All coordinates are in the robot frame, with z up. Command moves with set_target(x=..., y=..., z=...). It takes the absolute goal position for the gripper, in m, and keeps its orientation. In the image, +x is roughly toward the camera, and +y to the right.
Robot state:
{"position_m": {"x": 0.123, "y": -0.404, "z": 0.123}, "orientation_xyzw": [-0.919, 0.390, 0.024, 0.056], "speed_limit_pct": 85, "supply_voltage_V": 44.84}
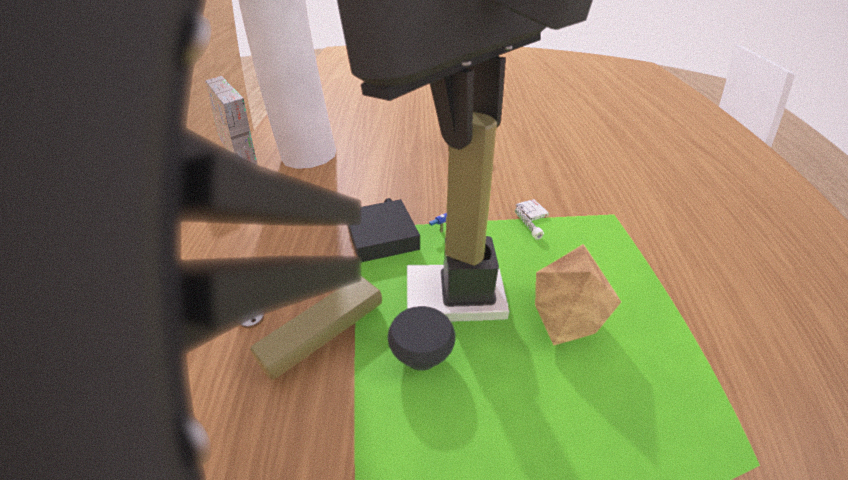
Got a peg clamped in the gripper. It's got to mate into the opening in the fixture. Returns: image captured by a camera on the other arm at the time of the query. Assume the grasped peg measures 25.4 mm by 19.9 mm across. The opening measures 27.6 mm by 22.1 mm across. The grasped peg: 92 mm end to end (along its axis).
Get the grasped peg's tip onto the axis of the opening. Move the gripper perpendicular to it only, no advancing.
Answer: set_target(x=0.119, y=-0.399, z=0.123)
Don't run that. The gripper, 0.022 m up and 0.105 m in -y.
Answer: set_target(x=0.123, y=-0.509, z=0.145)
